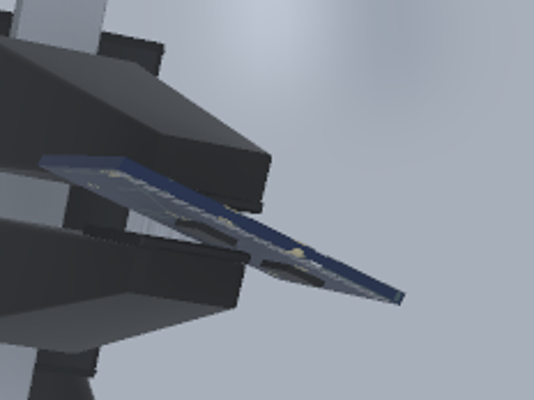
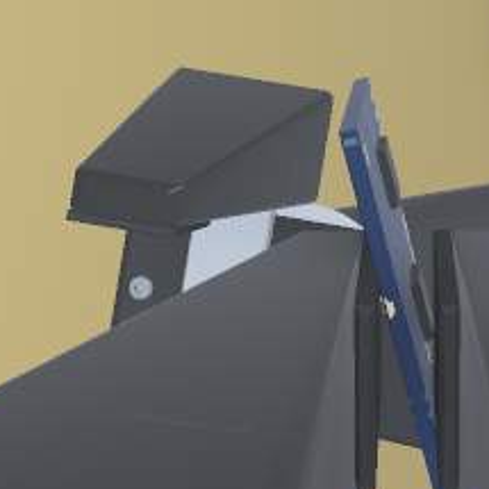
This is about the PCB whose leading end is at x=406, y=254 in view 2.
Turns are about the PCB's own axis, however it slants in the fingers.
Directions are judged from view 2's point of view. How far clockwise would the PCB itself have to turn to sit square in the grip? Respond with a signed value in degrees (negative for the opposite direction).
14.0
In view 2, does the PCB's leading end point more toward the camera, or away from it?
away
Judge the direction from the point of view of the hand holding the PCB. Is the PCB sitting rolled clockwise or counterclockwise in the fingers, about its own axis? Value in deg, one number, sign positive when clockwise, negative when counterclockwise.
-14.0
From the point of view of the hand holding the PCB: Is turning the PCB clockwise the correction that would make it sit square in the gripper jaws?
yes
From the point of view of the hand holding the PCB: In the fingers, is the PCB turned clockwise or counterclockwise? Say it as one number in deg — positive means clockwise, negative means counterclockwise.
-14.0
